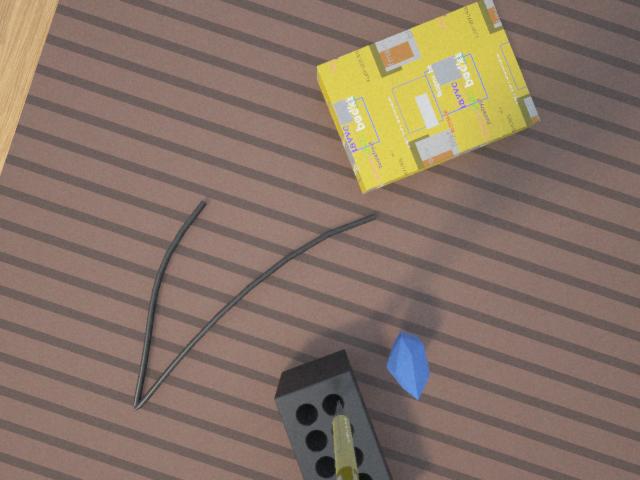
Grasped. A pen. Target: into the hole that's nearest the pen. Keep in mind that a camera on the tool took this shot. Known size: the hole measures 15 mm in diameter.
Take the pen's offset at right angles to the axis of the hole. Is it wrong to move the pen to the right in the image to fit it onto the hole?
Yes

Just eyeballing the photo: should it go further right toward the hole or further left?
It should go further left.

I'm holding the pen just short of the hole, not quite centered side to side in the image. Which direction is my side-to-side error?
Rightward.

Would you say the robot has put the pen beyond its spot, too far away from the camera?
No

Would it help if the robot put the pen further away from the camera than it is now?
Yes
